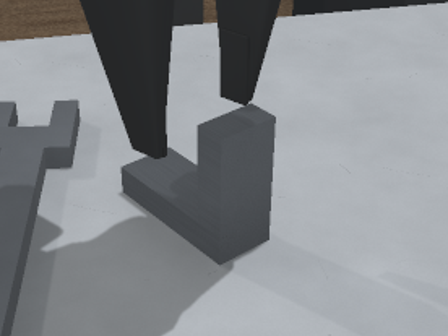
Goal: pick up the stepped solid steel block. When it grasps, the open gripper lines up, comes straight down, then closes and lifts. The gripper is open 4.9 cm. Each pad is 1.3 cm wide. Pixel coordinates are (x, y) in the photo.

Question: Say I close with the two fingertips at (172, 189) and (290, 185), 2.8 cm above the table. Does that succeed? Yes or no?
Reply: Yes
